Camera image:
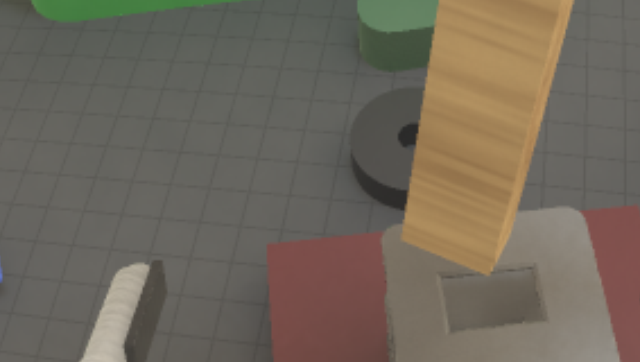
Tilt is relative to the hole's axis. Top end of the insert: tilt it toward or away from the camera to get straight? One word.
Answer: toward
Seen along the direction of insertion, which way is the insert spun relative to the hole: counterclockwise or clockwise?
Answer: It's spun clockwise.
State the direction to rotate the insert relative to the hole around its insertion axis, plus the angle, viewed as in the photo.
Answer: counterclockwise, 31°
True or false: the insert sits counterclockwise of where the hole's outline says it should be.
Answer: False.
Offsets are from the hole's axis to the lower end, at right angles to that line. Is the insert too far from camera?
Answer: Yes
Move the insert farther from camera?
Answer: No
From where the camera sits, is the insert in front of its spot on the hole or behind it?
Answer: behind
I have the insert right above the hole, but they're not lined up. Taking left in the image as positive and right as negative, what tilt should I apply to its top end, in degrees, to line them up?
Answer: 6°
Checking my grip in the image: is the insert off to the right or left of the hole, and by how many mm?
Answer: Left, 8 mm
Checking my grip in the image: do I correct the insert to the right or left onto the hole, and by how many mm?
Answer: Right, 8 mm
